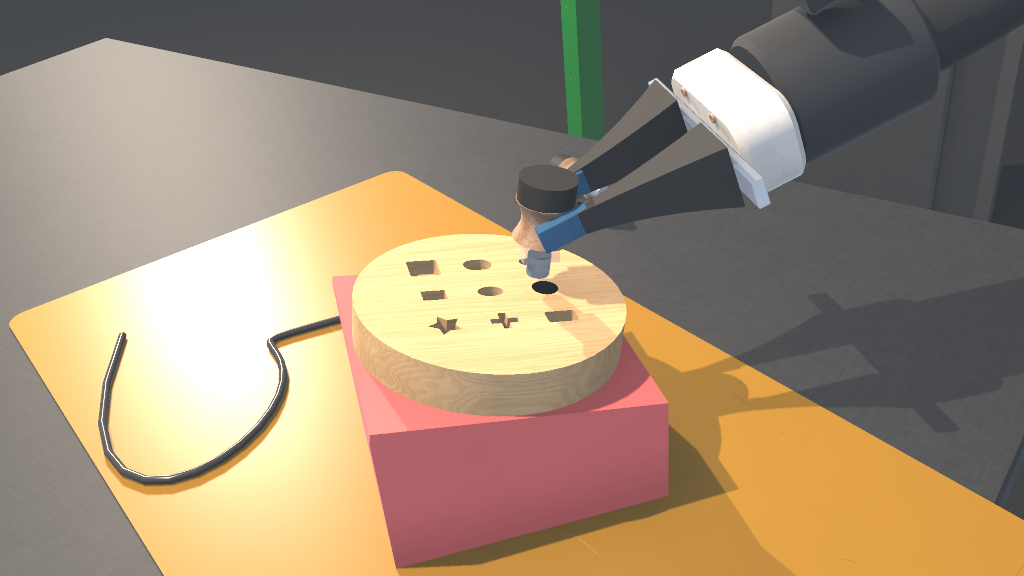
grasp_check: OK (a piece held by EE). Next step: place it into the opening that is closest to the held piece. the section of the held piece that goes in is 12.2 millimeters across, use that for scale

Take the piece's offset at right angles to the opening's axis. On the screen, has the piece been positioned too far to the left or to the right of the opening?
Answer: It has been positioned too far to the left.
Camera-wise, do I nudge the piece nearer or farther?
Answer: nearer
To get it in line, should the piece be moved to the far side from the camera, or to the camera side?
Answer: To the camera side, 1.9 mm.
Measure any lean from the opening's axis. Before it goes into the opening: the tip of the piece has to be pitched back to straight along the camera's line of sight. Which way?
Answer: Toward the lens
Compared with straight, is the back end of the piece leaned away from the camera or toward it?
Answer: Toward the camera
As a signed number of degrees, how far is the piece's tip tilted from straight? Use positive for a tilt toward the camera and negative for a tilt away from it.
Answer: -2°
